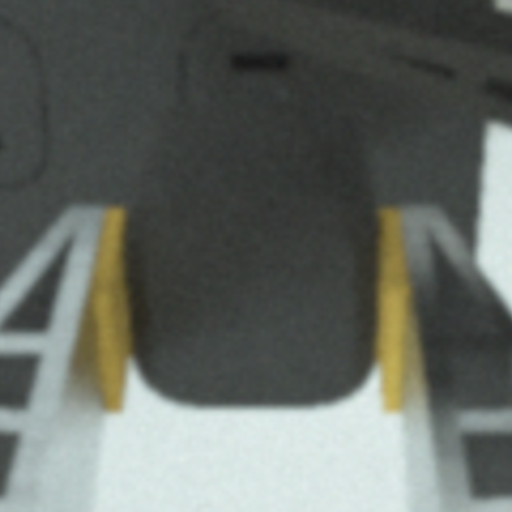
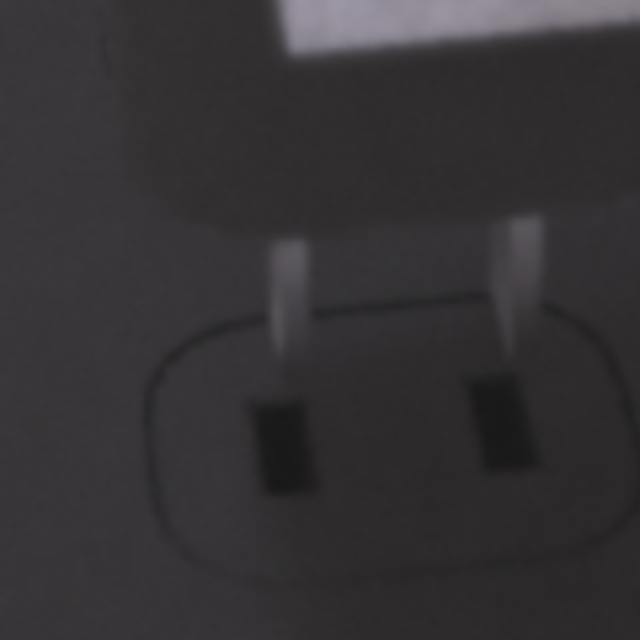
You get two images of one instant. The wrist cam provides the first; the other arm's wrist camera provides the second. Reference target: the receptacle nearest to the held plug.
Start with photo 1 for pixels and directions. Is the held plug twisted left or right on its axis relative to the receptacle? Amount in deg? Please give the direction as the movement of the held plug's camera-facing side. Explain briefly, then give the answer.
Across its tip, its midline runs from [236, 124] to [283, 124]
Matched to the receptacle, that would run from [236, 124] to [283, 124]
So it's rolled about 0°
So: 0 deg

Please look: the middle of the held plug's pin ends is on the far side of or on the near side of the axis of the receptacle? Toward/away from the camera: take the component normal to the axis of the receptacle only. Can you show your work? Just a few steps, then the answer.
Photo 1: tip at [260, 124], receptacle at [260, 104]
Photo 2: tip at [403, 339], receptacle at [391, 432]
Let g be the gap along the axis, d the offset away from photo 1's camera, and s the offset to the right in photo 1
s ≈ 0.0 mm
In photo 1 it looks 2.8 mm out along the axis: 0.49 g + 0.87 d = 2.8
In photo 2 it looks 5.2 mm out along the axis: 0.73 g - 0.06 d - 0.68 s = 5.2
Solving: g = 7.1 mm, d = -0.8 mm
So: Near side
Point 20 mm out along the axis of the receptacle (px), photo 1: [257, 180]
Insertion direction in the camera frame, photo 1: [0.02, -0.49, 0.87]
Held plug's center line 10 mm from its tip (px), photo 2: [400, 199]
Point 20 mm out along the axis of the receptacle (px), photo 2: [385, 158]
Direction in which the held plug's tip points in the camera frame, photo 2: [0.05, 0.83, 0.55]
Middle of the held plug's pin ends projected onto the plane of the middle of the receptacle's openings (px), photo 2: [404, 431]
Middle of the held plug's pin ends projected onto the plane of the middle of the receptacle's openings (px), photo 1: [261, 99]
